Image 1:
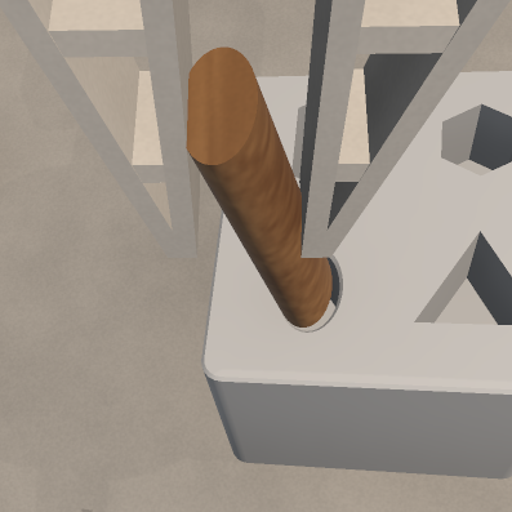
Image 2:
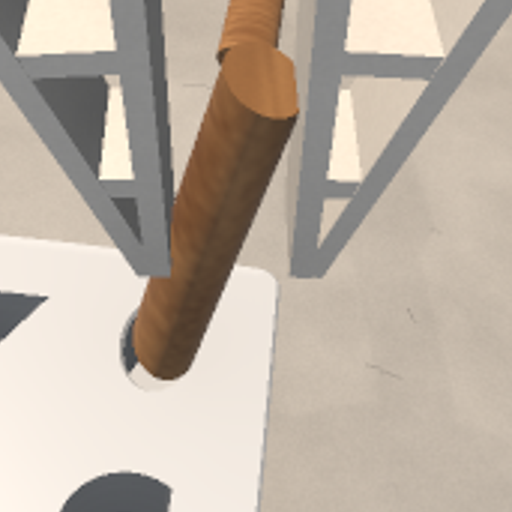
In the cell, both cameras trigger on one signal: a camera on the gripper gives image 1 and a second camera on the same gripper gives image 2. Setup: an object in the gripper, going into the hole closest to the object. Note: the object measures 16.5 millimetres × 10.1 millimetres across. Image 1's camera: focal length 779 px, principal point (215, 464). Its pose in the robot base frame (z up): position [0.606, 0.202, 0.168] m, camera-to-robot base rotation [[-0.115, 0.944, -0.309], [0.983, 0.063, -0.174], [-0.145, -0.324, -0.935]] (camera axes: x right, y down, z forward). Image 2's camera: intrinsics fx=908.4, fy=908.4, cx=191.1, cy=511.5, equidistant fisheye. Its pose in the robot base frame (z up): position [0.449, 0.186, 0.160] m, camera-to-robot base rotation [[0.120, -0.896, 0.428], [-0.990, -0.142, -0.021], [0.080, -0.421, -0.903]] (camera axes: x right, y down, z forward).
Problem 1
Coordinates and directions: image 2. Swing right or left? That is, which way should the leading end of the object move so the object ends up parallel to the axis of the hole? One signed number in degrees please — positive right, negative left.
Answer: 10
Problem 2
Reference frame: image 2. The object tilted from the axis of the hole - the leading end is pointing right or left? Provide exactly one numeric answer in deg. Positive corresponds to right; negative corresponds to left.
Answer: -10
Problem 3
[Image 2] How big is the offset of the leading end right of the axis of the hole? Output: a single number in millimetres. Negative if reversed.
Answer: 1.1
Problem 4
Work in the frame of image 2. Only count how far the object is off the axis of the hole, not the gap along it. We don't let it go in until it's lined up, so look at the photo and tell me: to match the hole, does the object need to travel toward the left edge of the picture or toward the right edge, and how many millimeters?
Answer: Toward the left edge, 1.1 mm
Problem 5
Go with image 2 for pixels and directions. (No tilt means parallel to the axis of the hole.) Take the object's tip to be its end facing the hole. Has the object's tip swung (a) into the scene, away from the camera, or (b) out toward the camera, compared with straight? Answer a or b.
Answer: b
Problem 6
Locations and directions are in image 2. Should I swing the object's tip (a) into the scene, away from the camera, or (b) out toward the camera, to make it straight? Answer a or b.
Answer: a
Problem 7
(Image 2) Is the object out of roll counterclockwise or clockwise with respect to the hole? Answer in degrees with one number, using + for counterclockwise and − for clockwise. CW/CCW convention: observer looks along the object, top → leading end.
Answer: 6
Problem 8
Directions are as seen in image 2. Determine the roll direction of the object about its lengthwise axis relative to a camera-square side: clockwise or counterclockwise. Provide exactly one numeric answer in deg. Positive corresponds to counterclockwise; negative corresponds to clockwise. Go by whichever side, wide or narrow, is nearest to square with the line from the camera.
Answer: 14
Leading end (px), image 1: (304, 284)
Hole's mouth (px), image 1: (310, 288)
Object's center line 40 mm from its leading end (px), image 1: (239, 149)
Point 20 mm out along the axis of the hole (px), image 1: (306, 219)
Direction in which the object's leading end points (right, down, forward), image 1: [0.32, 0.23, 0.92]
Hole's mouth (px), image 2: (157, 343)
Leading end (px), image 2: (165, 338)
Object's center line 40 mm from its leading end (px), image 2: (242, 135)
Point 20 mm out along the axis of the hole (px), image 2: (164, 258)
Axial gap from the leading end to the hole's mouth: 1.3 mm
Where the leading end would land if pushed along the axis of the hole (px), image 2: (164, 343)
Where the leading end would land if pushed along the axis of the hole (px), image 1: (304, 288)
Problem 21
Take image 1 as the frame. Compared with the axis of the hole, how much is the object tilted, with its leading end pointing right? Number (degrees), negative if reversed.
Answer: 10
